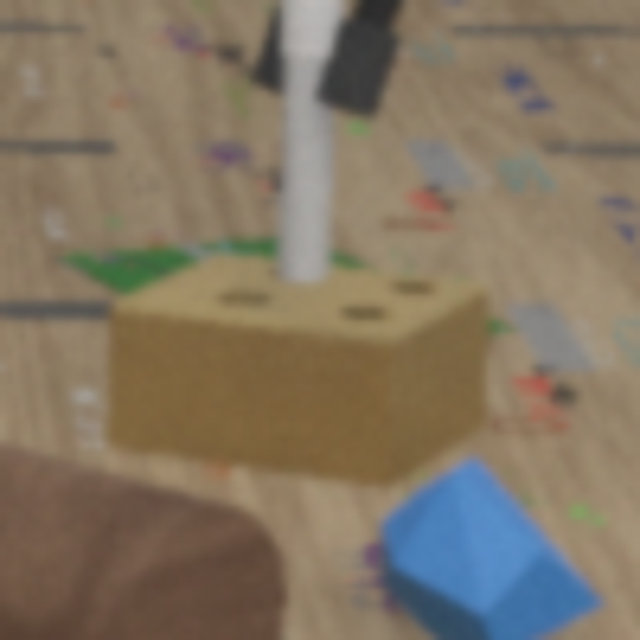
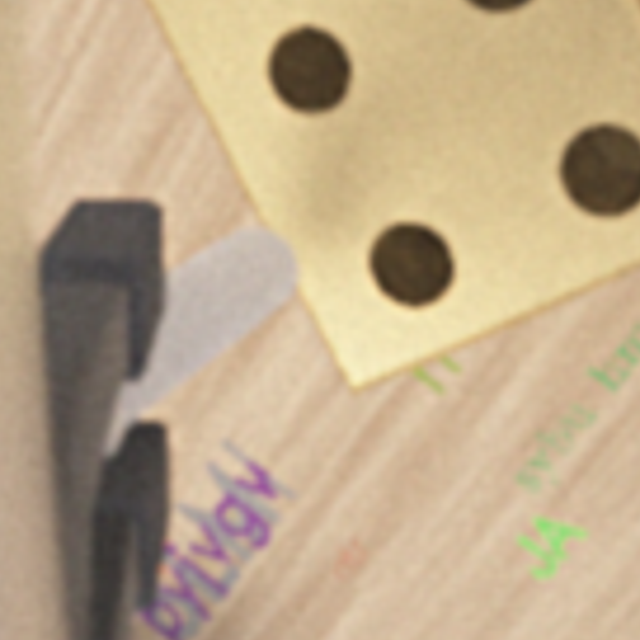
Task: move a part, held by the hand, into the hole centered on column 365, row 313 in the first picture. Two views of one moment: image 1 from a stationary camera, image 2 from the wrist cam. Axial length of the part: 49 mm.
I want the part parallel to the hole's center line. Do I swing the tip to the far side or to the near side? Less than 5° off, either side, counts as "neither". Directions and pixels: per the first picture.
neither

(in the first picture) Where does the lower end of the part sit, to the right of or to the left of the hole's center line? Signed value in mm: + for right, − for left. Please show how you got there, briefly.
Tip at [302, 278], hole at [365, 313]
Gap along the axis ≈ 7.2 mm
Pushed straight in, it lands at [301, 321]
Its miss has a component of 64.1 px left
Scale that way ≈ 6.24 px/mm
Offset = 64.1 / 6.24 = 10.3 mm
=> -10.3

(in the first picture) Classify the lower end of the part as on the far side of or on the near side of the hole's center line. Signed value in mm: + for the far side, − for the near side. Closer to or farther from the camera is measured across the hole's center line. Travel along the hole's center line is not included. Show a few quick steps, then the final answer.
The first picture: tip at [302, 278], hole at [365, 313]
The second picture: tip at [261, 266], hole at [411, 265]
Let g be the gap along the axis, d the offset away from the first picture's camera, and s the offset to the right in the first picture
s ≈ -10.3 mm
In the first picture it looks 5.3 mm out along the axis: 0.97 g + 0.23 d = 5.3
In the second picture it looks 10.5 mm out along the axis: 0.39 g - 0.91 d - 0.1 s = 10.5
Solving: g = 7.2 mm, d = -7.3 mm
=> -7.3
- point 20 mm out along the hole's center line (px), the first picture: [368, 192]
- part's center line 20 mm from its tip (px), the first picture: [306, 155]
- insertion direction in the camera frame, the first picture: [0.00, 0.98, 0.17]
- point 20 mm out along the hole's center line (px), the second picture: [340, 329]
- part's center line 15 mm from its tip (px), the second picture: [194, 312]
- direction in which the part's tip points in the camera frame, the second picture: [0.31, -0.10, 0.94]
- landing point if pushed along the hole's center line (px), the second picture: [290, 247]

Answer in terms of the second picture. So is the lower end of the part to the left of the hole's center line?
yes
